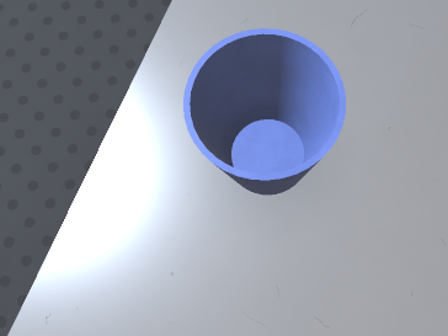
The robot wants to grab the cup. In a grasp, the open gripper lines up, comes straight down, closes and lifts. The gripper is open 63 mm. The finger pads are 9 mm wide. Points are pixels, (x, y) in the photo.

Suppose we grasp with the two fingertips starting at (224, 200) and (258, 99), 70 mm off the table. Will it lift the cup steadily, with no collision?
Yes.
